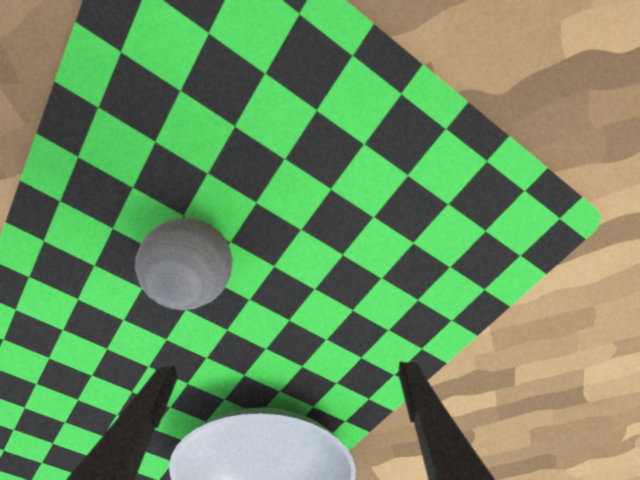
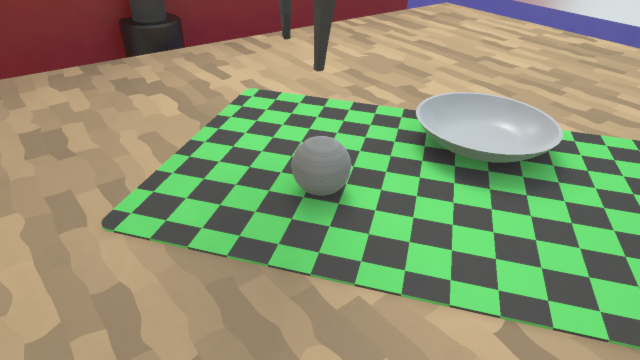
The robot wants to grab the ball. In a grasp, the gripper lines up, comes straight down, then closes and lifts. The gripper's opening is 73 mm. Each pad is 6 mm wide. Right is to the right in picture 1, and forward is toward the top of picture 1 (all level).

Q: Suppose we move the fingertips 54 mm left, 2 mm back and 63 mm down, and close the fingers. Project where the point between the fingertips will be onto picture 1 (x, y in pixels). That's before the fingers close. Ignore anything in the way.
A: (183, 273)

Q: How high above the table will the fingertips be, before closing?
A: 27 mm

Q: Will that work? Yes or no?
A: Yes
